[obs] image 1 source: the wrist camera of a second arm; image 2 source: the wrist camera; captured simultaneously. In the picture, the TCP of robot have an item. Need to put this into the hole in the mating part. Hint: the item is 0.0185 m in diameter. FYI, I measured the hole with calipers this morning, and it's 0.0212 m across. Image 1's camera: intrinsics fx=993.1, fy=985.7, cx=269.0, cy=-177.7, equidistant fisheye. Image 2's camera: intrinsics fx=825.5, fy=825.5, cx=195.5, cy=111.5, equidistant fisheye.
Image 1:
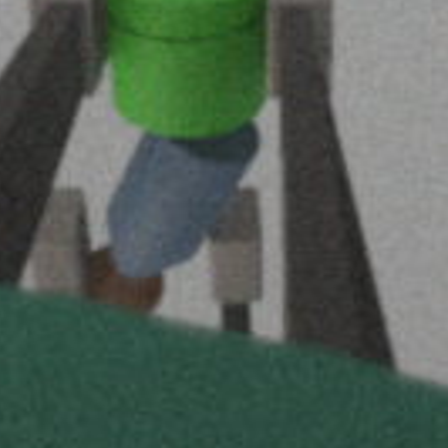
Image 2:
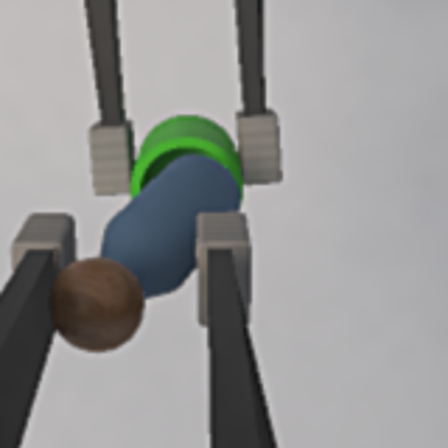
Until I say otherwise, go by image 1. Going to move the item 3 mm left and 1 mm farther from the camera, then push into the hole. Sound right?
No. Tilt the item's back end 22 degrees right and 8 degrees closer to the camera, pivoting on its leading end. Then make that move, and guide it straight in.
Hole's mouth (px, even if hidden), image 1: [189, 92]
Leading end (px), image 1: [210, 122]
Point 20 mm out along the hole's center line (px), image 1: [193, 186]
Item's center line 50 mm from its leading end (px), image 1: [117, 291]
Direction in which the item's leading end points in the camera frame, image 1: [0.40, -0.84, -0.37]
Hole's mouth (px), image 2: [186, 192]
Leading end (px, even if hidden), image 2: [201, 193]
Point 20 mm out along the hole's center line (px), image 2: [185, 223]
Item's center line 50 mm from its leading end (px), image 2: [87, 314]
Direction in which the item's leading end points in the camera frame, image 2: [0.39, -0.33, 0.86]
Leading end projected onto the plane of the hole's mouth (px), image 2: [201, 186]
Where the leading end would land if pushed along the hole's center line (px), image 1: [209, 97]
